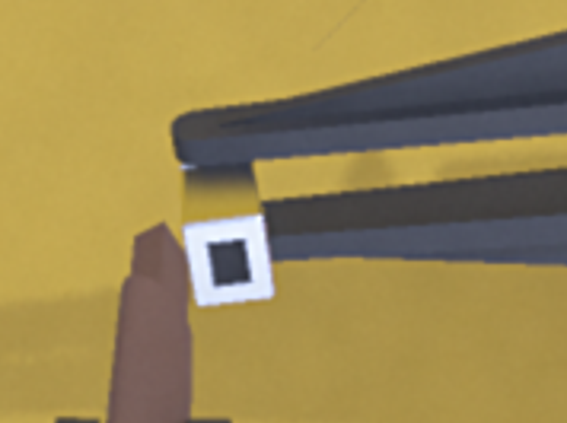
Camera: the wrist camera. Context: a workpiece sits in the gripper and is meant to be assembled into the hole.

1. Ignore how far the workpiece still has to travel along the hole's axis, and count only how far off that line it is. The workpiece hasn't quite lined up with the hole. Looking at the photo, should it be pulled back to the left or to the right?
It should be pulled back to the right.
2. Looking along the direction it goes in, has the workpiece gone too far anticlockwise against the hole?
Yes
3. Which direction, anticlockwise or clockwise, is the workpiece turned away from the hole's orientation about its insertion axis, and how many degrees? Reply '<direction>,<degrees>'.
anticlockwise,22
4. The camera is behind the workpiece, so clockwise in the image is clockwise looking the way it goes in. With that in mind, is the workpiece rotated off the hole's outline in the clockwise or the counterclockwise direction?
It's rotated off in the counterclockwise direction.
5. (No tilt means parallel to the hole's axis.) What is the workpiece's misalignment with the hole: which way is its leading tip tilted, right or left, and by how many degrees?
Right, 3 degrees
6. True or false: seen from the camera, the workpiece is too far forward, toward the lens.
True
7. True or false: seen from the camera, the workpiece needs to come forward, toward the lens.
False
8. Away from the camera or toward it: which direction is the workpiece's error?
Toward the camera.
